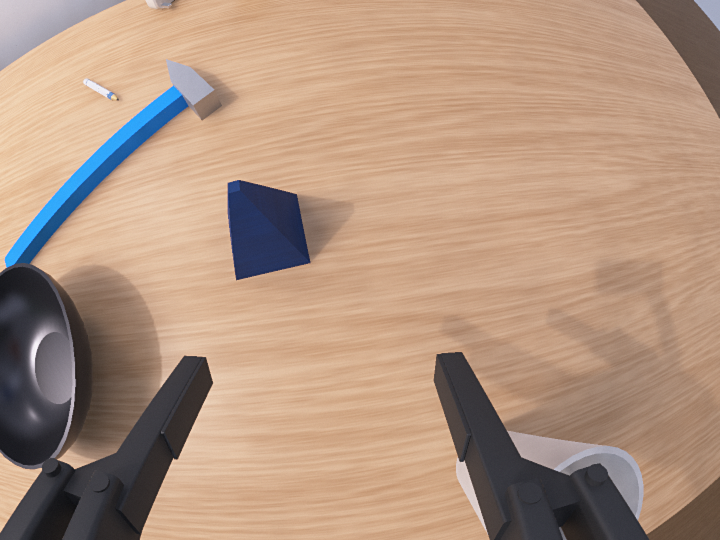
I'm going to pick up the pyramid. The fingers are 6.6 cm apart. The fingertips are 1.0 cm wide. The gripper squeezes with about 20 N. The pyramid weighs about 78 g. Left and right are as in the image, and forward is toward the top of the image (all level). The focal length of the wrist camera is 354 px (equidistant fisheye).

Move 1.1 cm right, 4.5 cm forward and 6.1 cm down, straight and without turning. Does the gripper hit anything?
No.

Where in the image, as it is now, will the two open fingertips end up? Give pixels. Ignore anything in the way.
[287, 271] and [425, 267]

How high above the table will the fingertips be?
7.3 cm

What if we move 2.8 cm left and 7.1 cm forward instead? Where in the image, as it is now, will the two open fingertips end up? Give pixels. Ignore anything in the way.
[163, 163] and [340, 147]

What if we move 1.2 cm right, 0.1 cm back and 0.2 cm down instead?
[250, 374] and [473, 367]
